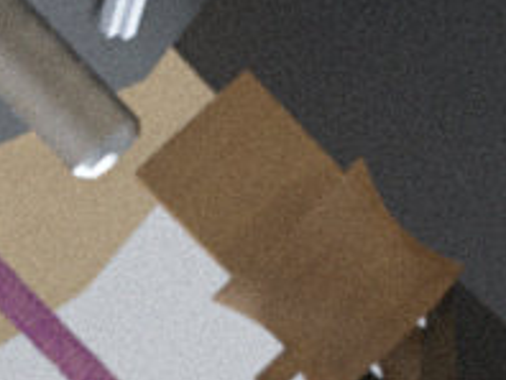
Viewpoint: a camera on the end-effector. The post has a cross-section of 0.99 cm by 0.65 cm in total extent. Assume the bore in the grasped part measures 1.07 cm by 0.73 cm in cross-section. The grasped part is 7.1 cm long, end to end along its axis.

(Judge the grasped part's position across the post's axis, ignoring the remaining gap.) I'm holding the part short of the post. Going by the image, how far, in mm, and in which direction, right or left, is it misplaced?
8.5 mm, right
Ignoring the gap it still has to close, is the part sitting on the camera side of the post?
No
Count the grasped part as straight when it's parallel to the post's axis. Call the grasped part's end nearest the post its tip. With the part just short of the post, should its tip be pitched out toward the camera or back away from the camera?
Back away from the camera
